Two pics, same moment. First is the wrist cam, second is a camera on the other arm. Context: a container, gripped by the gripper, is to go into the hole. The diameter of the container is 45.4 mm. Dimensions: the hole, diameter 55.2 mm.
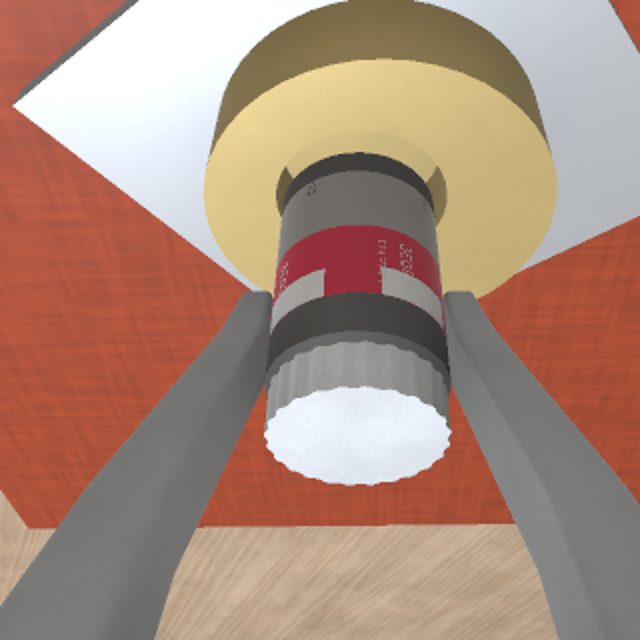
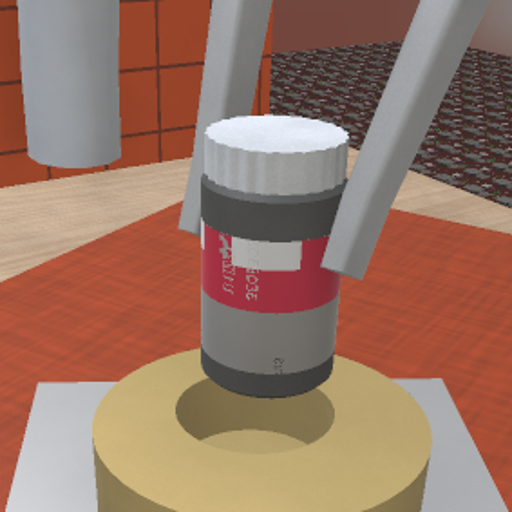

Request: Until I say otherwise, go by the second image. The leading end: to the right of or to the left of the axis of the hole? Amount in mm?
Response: right, 3 mm

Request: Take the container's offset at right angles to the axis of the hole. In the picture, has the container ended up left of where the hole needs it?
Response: No

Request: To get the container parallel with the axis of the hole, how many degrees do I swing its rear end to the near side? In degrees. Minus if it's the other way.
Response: 0

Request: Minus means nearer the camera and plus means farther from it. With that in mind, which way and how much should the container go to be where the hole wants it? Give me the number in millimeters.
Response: -8 mm
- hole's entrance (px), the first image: (361, 200)
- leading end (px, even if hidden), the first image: (358, 206)
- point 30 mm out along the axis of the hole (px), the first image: (361, 268)
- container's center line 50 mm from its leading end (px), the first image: (357, 337)
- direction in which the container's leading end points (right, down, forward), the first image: [0.00, -0.71, 0.71]
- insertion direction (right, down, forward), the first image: [0.00, -0.71, 0.71]
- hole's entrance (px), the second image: (255, 409)
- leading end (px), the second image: (266, 368)
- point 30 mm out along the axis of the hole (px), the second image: (258, 331)
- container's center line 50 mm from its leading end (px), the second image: (272, 228)
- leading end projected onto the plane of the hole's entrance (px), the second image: (265, 398)
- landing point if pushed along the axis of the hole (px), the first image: (358, 180)
